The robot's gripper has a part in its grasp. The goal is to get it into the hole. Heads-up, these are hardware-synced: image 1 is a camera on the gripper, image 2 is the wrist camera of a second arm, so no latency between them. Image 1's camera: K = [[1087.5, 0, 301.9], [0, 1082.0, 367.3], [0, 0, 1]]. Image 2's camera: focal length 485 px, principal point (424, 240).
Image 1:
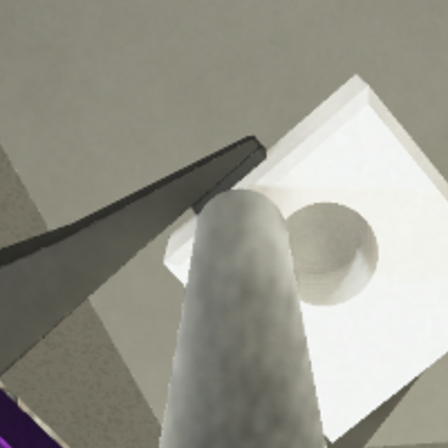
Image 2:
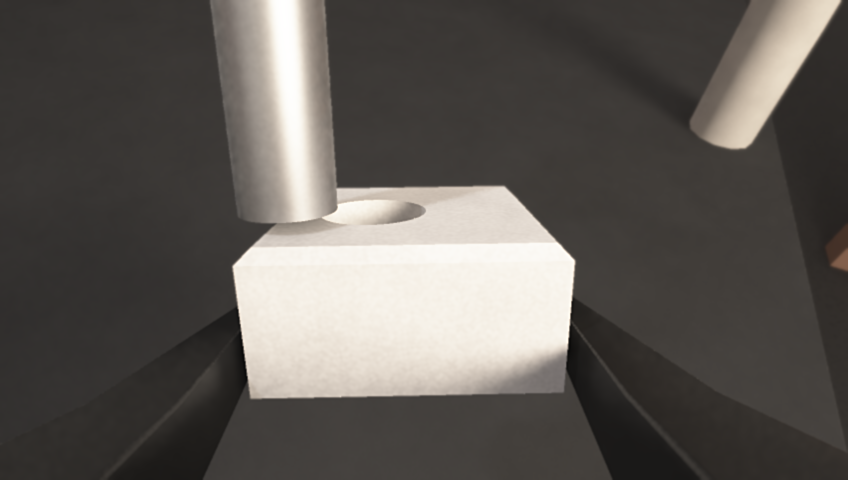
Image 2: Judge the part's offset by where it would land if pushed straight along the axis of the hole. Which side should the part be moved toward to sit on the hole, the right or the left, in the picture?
right
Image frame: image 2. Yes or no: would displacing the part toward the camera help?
No
